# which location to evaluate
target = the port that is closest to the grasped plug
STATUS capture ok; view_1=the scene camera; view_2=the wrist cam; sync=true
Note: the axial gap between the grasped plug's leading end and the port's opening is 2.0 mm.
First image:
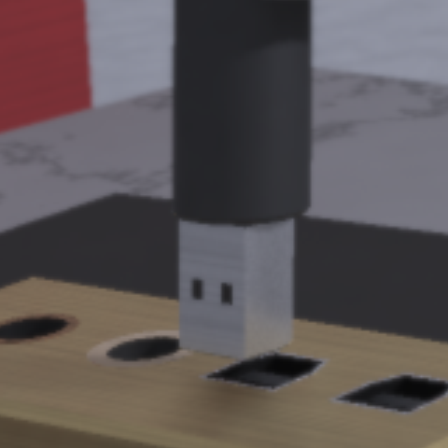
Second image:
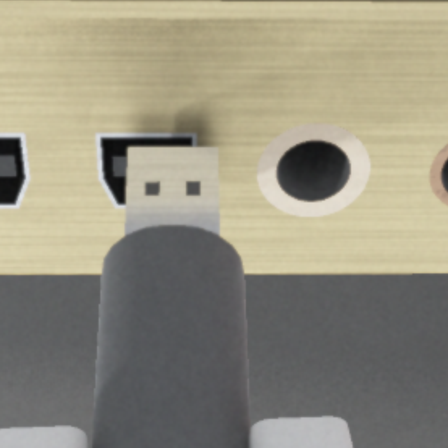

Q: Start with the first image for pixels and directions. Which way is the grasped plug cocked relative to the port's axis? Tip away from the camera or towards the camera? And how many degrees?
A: 3° towards
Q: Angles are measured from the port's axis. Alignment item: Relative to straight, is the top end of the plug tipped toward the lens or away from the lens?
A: The top end is tipped 3° away from the lens.
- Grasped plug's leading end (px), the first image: (241, 347)
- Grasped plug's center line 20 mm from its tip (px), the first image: (242, 123)
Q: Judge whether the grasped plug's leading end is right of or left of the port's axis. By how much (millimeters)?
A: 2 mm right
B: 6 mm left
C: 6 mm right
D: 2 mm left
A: D
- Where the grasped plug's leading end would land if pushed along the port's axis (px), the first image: (242, 369)
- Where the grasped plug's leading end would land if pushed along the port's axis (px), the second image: (174, 163)
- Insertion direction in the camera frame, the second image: [-0.03, -0.73, 0.68]
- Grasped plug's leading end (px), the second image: (174, 176)
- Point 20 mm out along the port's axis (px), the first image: (255, 150)
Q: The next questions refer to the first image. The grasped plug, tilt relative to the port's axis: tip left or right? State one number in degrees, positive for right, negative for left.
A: -4
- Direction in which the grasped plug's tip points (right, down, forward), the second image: [-0.02, -0.79, 0.62]
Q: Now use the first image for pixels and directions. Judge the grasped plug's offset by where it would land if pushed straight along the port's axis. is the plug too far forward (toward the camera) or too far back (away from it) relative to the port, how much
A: too far back, 1 mm
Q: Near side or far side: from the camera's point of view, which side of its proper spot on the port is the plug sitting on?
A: Far side
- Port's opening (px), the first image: (269, 370)
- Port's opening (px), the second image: (147, 171)
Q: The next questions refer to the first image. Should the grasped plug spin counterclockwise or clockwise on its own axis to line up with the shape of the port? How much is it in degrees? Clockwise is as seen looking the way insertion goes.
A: 1° clockwise
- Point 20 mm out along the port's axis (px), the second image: (143, 316)
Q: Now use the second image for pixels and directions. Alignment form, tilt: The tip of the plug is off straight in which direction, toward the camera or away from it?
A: The tip is off straight by 5° toward the camera.
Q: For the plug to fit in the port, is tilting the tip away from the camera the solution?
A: Yes
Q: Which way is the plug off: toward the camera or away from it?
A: Toward the camera, 1 mm.
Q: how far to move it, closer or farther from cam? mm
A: farther, 1 mm
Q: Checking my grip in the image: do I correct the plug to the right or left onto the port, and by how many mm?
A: Left, 2 mm
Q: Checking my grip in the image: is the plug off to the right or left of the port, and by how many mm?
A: Right, 2 mm
